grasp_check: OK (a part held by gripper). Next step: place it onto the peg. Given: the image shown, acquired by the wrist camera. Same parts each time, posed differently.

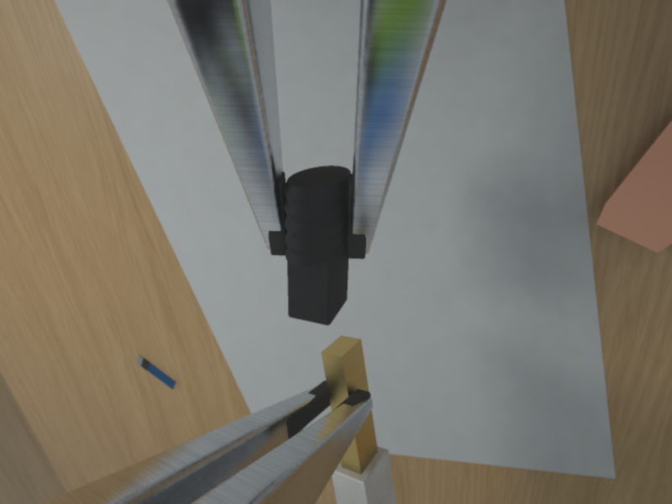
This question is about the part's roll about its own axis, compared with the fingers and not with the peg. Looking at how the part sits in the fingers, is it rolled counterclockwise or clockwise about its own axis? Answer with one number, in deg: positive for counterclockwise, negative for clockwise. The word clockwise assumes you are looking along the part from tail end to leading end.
-17
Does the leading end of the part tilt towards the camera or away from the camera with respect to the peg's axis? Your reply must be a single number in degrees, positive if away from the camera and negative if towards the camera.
9
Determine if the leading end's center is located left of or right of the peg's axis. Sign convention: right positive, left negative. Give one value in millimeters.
-5.8
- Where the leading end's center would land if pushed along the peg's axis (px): (327, 356)
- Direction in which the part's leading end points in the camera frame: [-0.03, 0.92, 0.39]

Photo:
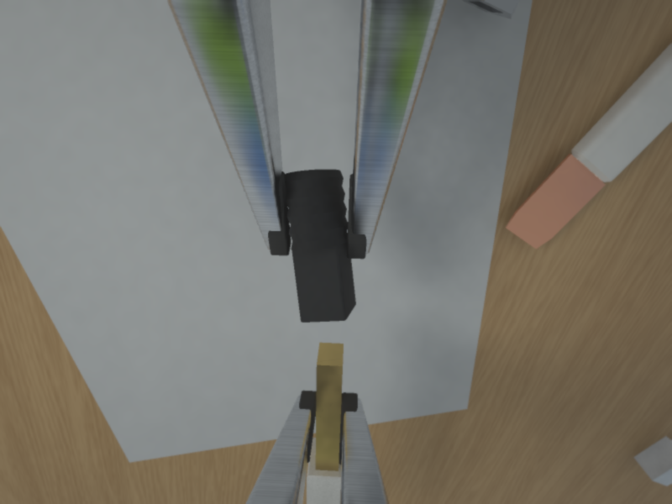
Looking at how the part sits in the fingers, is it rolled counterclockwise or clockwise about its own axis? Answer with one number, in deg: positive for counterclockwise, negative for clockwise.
-11
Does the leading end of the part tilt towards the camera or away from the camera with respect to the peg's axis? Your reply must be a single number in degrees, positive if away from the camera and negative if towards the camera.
-16
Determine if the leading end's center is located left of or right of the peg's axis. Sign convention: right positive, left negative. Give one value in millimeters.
-0.6
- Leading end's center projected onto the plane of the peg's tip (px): (328, 364)
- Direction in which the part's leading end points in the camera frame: [0.11, 0.99, 0.12]

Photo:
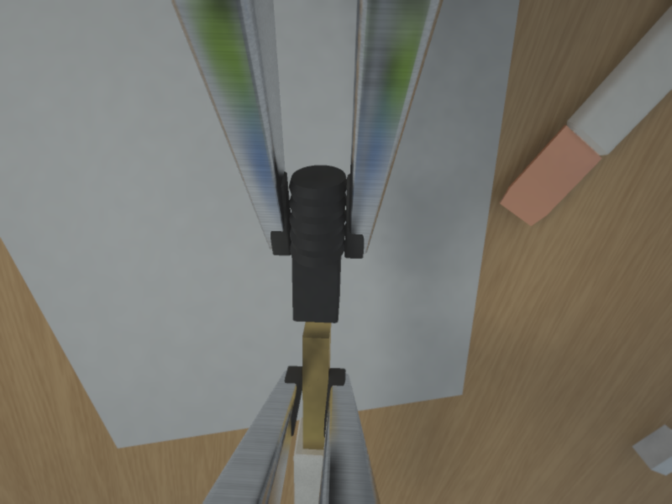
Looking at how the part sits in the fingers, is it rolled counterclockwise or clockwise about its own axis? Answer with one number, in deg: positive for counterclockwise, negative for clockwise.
0
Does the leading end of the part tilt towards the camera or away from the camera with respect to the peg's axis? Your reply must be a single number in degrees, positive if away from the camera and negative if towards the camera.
0
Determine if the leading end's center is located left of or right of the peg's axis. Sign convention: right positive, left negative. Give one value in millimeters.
0.0
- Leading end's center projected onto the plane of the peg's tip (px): (317, 327)
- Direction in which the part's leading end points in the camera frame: [-0.03, 0.92, 0.39]

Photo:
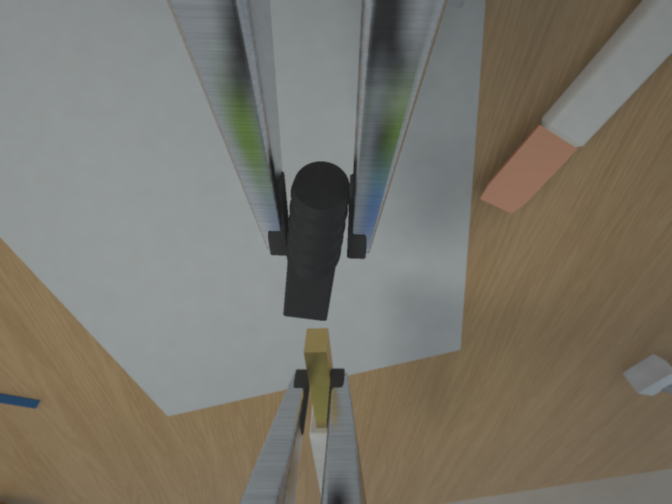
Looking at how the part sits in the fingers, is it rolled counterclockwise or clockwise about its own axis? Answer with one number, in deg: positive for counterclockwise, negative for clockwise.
1
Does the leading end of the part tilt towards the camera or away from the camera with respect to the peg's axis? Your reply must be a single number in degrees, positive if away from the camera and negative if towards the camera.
3
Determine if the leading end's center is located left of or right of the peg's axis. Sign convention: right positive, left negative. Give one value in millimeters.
-1.2
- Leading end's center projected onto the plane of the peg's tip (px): (315, 357)
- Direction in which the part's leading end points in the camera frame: [-0.13, 0.81, 0.57]

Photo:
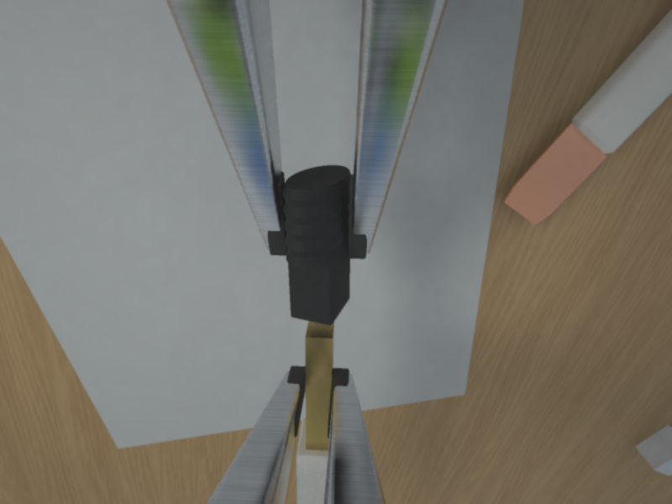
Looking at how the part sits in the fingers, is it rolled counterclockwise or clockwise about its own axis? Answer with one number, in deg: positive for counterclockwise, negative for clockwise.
-18
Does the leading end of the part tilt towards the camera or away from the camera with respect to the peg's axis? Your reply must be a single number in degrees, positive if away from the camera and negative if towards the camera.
1
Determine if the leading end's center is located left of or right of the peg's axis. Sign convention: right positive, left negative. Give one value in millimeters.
0.1
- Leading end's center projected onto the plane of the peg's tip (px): (320, 324)
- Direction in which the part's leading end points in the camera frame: [0.00, 0.91, 0.41]

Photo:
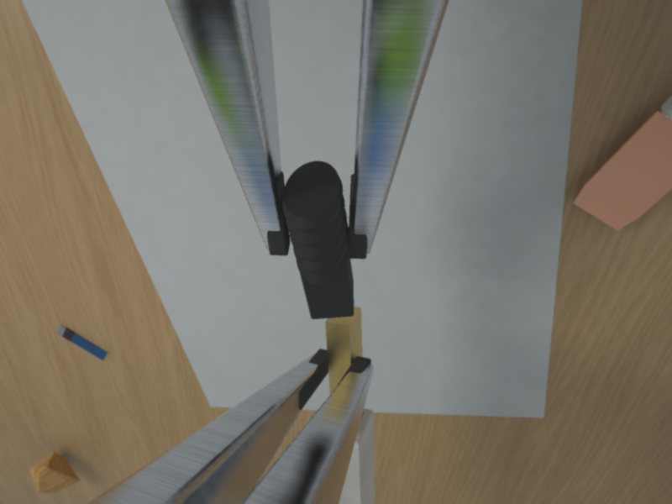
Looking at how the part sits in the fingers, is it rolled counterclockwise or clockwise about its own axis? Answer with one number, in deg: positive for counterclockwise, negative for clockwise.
2
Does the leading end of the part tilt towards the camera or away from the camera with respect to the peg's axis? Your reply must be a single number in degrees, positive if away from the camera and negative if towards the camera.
17
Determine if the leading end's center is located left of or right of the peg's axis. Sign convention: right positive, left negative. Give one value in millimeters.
-3.6
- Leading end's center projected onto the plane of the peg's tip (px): (334, 317)
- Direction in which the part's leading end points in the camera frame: [0.13, 0.77, 0.63]

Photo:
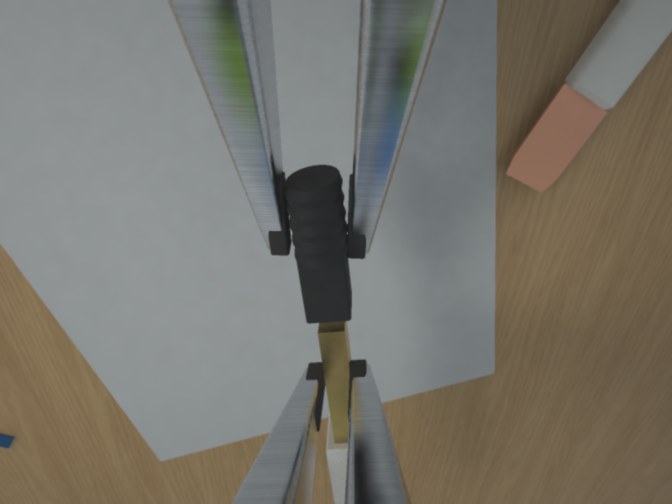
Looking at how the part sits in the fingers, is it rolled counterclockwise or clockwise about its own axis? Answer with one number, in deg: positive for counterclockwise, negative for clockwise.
0
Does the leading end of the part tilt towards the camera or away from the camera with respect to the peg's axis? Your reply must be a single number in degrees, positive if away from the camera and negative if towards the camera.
0
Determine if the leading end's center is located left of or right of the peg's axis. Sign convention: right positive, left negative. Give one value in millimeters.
0.1
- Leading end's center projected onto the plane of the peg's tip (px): (332, 321)
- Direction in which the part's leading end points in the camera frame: [0.11, 0.91, 0.40]

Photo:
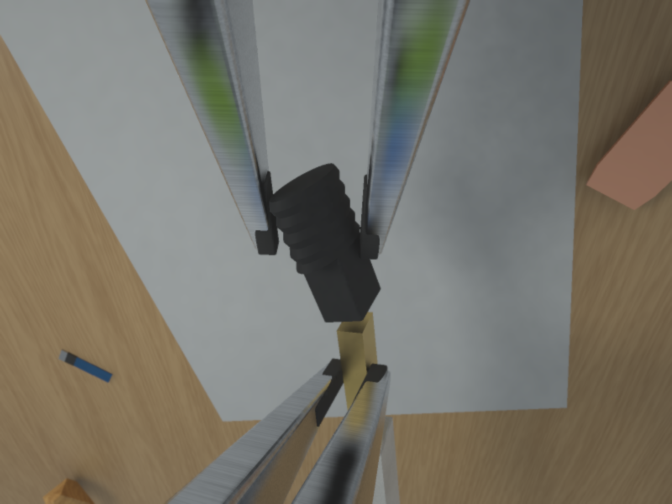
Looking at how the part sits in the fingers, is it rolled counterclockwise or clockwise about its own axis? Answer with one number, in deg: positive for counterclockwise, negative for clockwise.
-23
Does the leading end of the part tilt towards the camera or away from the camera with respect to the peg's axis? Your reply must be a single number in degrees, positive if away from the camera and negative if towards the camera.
-1
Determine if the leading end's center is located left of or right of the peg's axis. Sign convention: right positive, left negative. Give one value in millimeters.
0.1
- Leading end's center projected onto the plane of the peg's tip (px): (355, 321)
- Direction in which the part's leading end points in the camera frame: [0.35, 0.86, 0.36]
